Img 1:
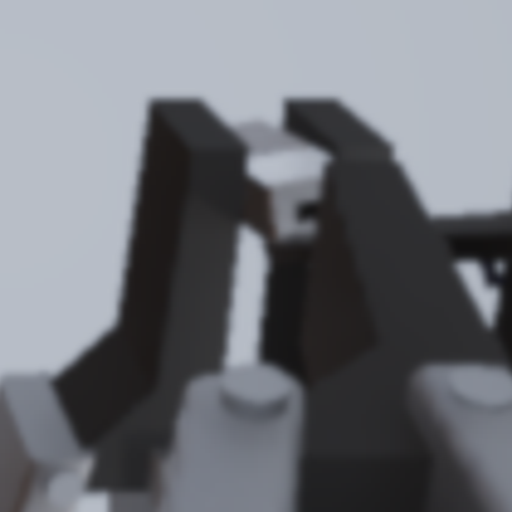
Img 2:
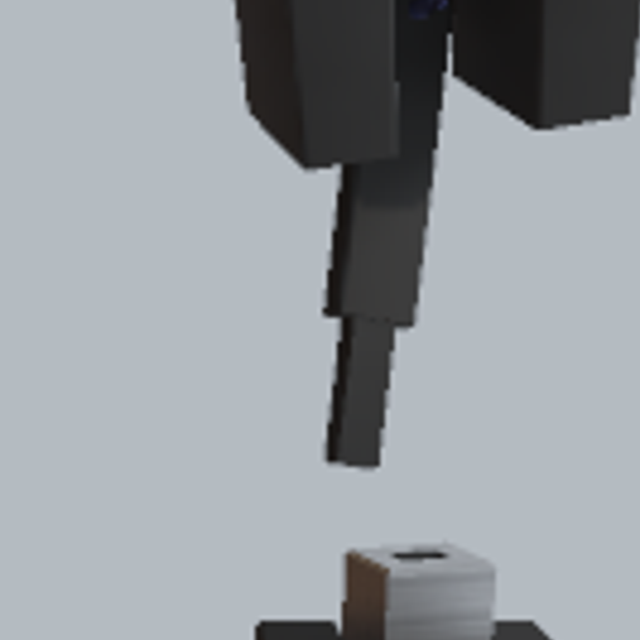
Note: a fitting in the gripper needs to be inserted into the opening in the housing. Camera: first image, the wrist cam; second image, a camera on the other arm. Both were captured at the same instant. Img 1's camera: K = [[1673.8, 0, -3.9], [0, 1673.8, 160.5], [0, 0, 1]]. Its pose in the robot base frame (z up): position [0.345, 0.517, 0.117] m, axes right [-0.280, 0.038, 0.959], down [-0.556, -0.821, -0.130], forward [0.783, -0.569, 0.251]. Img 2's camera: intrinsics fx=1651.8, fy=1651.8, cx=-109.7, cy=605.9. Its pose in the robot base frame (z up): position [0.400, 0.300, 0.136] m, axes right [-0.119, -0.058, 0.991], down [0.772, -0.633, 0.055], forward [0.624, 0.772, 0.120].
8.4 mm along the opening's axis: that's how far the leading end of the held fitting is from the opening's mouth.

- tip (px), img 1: (278, 247)
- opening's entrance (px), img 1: (313, 210)
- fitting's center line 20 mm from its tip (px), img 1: (375, 242)
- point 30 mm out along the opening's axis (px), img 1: (422, 281)
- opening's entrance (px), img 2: (419, 555)
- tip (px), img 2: (350, 465)
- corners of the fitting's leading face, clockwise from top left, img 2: (323, 462), (337, 461), (378, 468), (364, 468)
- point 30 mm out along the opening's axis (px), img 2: (442, 189)
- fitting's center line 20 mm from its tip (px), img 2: (381, 222)
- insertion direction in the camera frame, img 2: [0.03, 0.96, 0.28]
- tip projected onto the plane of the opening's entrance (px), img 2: (346, 564)
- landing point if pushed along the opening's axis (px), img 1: (254, 229)
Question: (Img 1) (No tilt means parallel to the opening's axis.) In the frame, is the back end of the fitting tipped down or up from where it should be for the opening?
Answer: up
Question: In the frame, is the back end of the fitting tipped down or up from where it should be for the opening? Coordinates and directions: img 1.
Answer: up
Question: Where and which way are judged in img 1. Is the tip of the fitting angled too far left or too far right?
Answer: Too far left
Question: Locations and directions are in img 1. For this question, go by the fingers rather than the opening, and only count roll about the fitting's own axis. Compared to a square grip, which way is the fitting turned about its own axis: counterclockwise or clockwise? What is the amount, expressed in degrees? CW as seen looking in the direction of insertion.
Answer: Unclear from this view: somewhere between 2° clockwise and 32° counterclockwise. I'd look again from closer, or from another side.
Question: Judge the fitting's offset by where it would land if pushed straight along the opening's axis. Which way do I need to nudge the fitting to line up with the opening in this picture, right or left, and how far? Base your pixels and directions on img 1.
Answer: Right, 6.8 mm
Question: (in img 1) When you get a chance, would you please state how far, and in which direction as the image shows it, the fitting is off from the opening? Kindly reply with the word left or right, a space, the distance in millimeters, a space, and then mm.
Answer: left 6.8 mm
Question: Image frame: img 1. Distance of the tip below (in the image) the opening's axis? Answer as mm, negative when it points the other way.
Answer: 1.9
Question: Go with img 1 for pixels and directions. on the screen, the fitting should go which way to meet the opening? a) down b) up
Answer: b
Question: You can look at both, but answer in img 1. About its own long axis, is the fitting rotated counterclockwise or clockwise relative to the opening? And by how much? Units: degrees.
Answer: Hard to tell from this view: somewhere between 13° clockwise and 21° counterclockwise. A closer look or another angle would help.
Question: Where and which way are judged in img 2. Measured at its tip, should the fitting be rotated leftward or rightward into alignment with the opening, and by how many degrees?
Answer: Rightward, 4°
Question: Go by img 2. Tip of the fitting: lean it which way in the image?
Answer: Right
